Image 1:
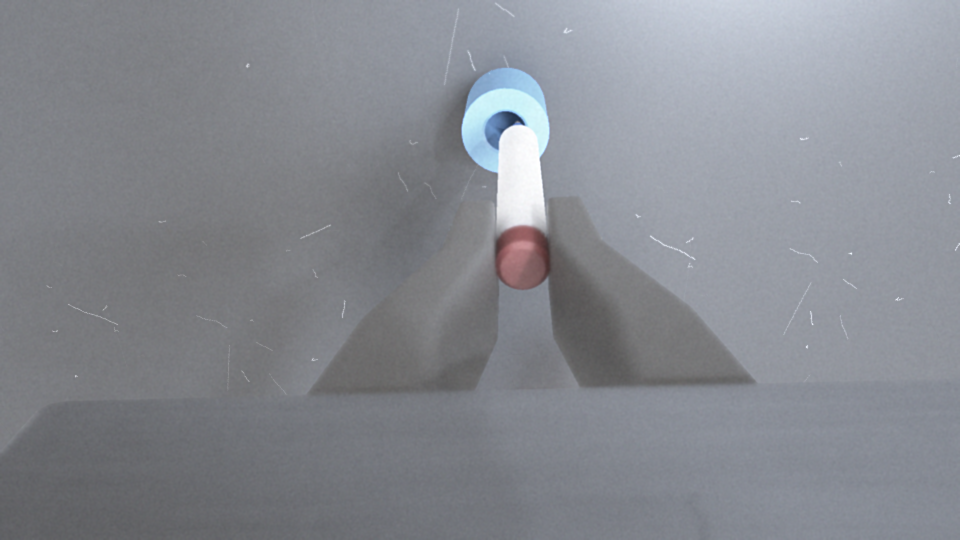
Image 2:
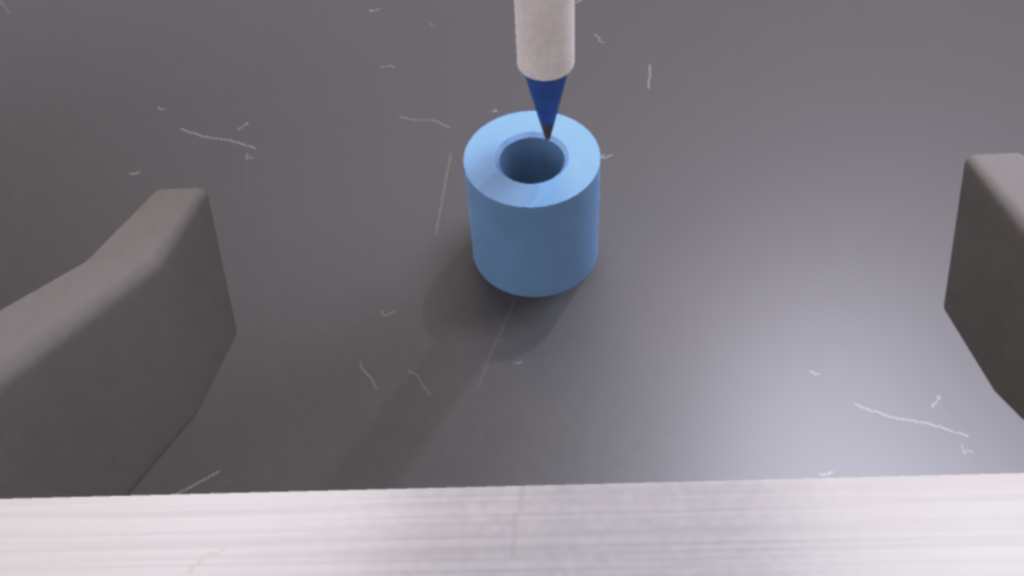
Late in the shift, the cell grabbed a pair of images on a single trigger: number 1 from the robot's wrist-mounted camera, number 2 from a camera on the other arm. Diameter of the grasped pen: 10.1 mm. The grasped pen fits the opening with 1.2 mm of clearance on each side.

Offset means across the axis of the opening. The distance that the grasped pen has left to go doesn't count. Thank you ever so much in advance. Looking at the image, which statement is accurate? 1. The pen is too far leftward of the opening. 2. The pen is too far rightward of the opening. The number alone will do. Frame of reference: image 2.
2
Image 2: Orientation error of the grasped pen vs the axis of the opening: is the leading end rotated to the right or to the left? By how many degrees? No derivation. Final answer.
0°
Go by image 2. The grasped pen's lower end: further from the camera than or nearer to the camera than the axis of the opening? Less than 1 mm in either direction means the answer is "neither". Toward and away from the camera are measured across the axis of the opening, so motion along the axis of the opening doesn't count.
Further
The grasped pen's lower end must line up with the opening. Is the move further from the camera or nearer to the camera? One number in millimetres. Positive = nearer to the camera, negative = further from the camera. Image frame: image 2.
3.6
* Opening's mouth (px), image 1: [505, 132]
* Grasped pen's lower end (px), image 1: [517, 123]
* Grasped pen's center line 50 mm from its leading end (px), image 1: [519, 188]
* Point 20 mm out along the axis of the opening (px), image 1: [505, 155]
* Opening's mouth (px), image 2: [531, 157]
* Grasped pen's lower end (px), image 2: [547, 138]
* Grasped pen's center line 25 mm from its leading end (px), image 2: [545, 31]
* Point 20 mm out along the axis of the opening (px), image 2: [528, 74]
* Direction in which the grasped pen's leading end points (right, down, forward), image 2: [0.04, 0.63, 0.78]
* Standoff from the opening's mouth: 1.4 mm
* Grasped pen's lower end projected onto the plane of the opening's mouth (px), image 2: [547, 143]
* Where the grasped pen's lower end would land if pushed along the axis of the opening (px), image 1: [517, 121]
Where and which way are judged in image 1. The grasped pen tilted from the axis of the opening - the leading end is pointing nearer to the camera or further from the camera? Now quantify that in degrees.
0°
